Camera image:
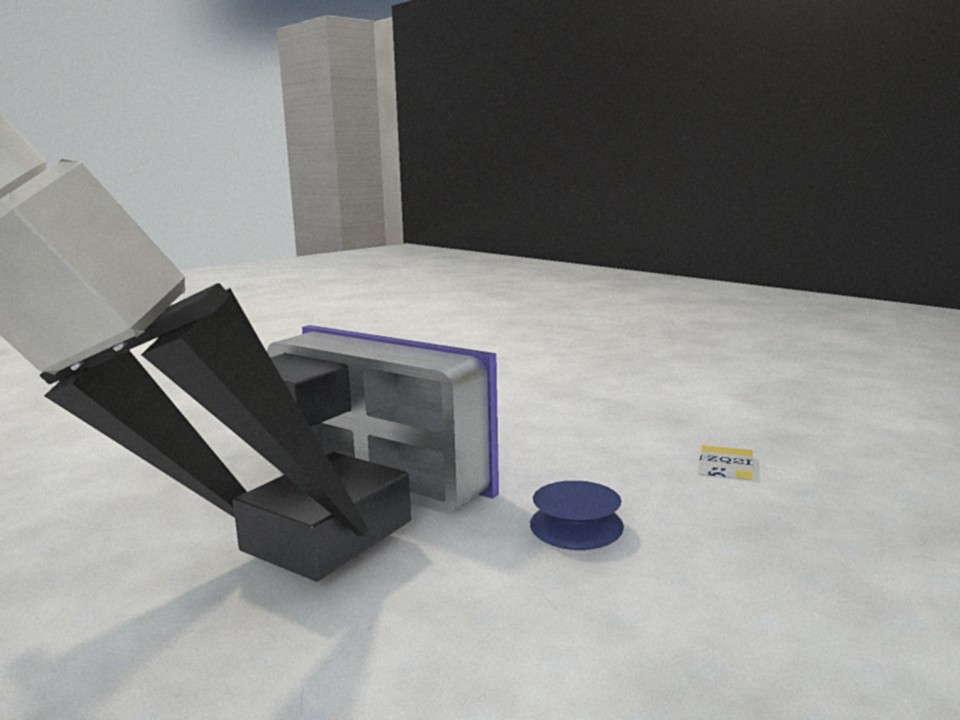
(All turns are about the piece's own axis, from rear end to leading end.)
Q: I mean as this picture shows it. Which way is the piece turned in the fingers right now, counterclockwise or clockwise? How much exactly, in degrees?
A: 20 deg clockwise
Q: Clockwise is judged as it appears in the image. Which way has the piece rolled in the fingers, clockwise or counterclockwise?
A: clockwise
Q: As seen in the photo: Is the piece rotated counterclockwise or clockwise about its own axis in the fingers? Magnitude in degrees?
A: 20 deg clockwise
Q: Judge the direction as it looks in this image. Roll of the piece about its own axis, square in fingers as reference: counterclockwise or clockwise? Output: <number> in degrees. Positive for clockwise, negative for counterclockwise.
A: 20
